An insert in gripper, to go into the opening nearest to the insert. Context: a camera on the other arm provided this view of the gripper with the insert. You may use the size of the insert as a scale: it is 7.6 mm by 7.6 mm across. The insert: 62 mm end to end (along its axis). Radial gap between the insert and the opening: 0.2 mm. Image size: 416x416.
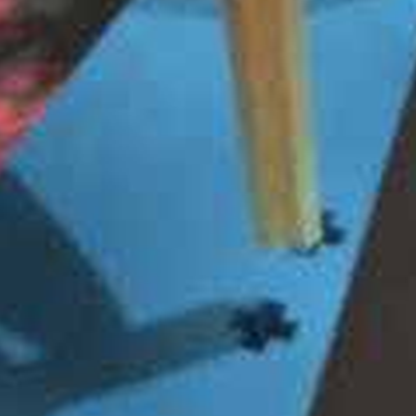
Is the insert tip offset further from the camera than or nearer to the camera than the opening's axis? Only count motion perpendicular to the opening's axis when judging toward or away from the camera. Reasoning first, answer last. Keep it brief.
Lower end at (286, 229), opening at (262, 325)
Gap along the axis ≈ 12.2 mm
Pushed straight in, it lands at (296, 307)
Its miss has a component of 13.6 px further from the camera
Scale that way ≈ 6.39 px/mm
Offset = 13.6 / 6.39 = 2.1 mm
Answer: further

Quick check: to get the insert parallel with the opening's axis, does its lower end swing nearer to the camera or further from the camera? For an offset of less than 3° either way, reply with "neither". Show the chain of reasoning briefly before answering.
Lower end at (286, 229)
20 mm back along its center line: (271, 82)
If it were straight, that would be at (268, 78)
The difference has a component of 4.8 px nearer to the camera
At about 6.27 px/mm, that's 4.8 / 6.27 = 0.8 mm
Its rear end leans asin(0.8 / 20) = 2° that way, so its lower end points further from the camera
Answer: neither

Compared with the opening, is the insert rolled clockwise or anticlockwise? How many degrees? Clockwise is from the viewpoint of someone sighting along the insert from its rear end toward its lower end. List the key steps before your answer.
Across its lower end, its midline runs from (262, 248) to (310, 209)
Matched to the opening, that would run from (273, 253) to (299, 205)
So it's rolled about 22° clockwise
Answer: 22° clockwise
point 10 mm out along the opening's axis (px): (253, 262)
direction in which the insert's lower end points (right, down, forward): [0.04, 0.66, 0.75]
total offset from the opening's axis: 4.5 mm
